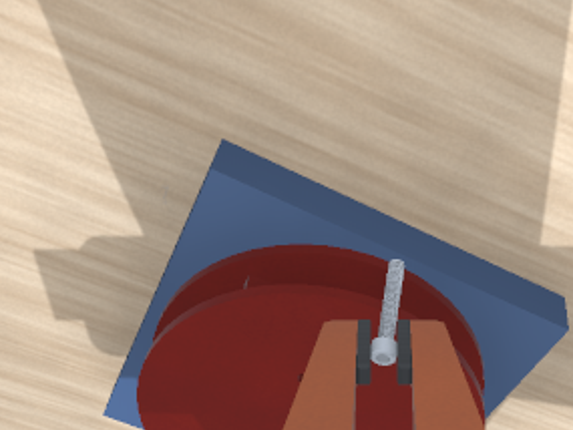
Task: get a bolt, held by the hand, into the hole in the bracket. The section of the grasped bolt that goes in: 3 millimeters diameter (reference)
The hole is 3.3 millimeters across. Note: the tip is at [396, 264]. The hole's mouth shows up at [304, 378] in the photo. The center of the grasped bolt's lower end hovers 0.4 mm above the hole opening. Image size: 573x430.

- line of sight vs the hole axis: 47 degrees
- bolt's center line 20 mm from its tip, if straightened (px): [391, 337]
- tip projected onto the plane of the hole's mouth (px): [397, 262]
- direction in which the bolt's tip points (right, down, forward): [0.12, -0.82, 0.56]

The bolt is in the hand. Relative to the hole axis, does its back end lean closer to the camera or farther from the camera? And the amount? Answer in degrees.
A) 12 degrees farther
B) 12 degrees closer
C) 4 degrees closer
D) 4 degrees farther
A

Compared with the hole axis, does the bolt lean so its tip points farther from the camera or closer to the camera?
closer

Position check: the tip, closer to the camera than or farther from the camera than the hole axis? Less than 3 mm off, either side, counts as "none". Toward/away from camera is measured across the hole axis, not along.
closer
